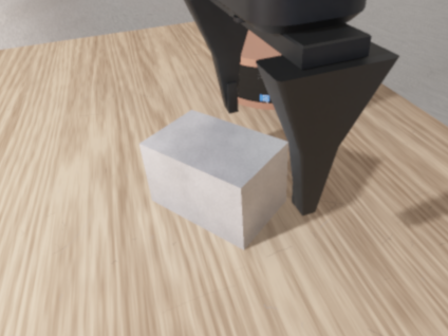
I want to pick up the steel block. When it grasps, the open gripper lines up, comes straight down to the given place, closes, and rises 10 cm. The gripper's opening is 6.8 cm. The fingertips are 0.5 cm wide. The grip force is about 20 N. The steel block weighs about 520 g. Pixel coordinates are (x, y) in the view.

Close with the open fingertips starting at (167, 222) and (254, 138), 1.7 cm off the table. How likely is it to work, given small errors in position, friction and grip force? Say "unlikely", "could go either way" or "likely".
likely
